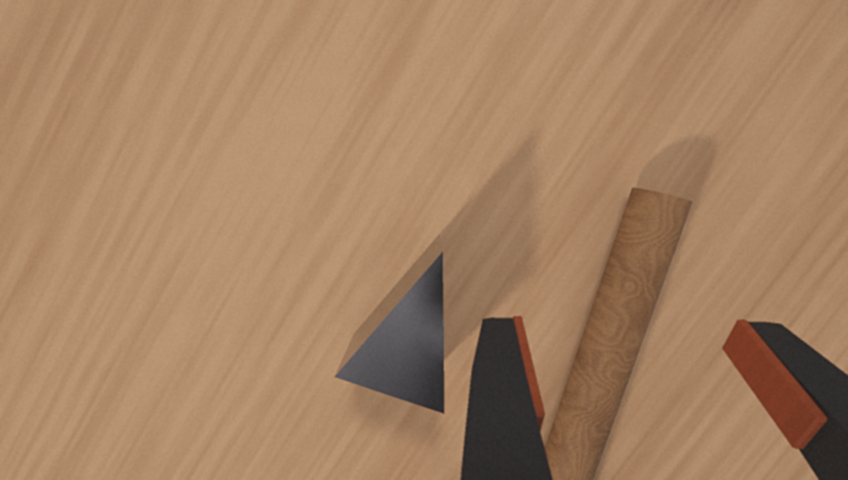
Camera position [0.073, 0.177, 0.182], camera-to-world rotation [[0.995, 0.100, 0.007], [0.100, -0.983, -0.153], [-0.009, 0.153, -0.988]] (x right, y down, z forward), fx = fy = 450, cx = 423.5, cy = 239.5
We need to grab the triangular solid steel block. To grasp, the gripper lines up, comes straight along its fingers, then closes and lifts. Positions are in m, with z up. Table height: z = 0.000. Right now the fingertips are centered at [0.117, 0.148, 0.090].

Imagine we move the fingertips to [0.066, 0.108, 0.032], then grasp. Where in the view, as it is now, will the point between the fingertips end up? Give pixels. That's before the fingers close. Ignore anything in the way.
[390, 366]

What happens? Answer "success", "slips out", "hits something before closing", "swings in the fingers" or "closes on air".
success

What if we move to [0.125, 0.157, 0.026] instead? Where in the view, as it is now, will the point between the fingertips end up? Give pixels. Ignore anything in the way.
[571, 244]

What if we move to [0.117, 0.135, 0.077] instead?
[591, 362]

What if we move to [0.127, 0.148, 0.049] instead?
[595, 286]

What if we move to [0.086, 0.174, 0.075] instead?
[480, 189]

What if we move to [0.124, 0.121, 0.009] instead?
[541, 324]

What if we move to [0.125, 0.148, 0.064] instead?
[608, 299]
